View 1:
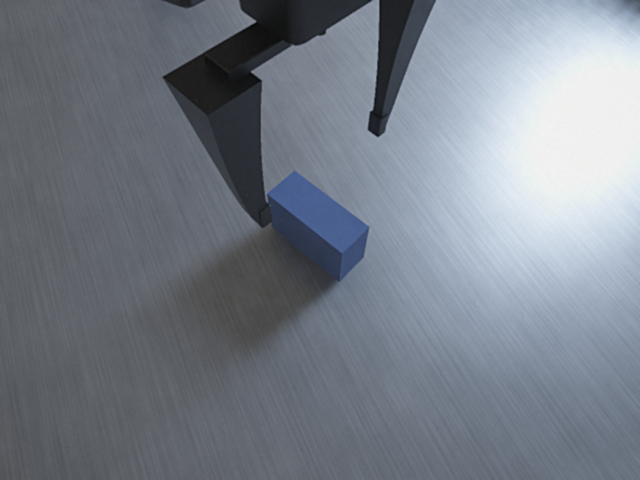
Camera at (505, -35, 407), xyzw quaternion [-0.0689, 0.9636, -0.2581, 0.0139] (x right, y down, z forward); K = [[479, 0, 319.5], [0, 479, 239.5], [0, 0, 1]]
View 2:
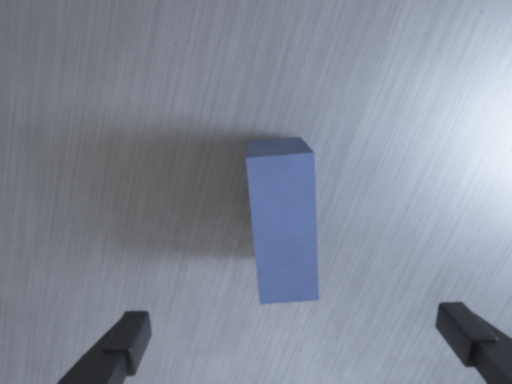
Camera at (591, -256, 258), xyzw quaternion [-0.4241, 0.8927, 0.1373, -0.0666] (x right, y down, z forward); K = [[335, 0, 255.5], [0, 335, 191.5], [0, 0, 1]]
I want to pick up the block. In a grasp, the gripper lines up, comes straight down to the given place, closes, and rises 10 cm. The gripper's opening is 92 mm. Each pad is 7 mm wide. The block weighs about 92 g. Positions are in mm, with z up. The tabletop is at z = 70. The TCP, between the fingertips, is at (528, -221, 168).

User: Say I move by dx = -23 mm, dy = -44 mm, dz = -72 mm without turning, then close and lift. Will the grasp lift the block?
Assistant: No

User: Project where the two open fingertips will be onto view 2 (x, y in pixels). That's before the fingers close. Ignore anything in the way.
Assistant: (283, 213) and (460, 207)

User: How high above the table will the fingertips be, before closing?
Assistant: 25 mm
